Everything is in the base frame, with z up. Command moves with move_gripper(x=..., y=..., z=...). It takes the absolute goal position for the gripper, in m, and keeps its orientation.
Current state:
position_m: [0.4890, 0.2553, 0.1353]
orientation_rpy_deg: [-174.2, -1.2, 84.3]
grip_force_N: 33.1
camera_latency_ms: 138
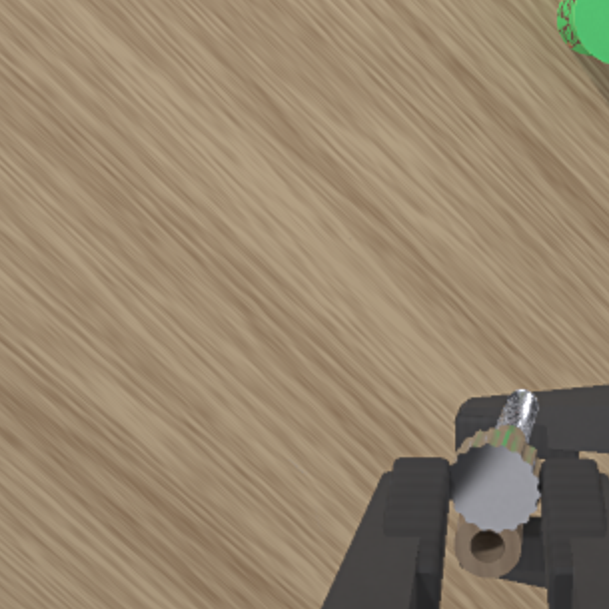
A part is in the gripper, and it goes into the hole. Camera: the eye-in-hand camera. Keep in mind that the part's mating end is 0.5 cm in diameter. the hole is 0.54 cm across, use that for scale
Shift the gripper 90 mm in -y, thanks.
move_gripper(x=0.4890, y=0.1653, z=0.1353)
